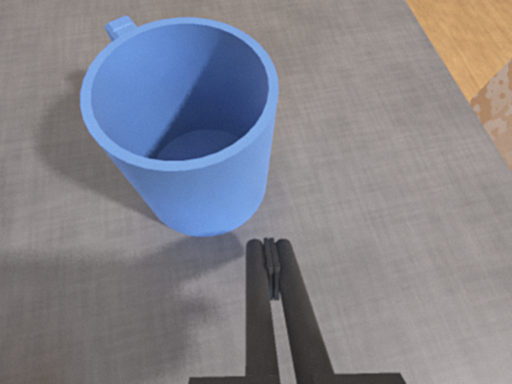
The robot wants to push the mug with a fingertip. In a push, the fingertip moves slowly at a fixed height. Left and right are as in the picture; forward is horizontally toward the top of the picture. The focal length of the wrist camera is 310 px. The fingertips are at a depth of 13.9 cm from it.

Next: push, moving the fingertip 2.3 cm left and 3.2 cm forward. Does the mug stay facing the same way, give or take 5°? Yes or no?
Yes

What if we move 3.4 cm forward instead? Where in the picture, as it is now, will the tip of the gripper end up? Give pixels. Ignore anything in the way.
[267, 183]

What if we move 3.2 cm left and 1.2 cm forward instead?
[199, 226]

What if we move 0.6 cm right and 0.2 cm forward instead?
[281, 247]

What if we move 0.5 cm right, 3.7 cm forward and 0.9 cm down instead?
[274, 186]

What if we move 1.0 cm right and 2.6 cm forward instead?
[287, 198]
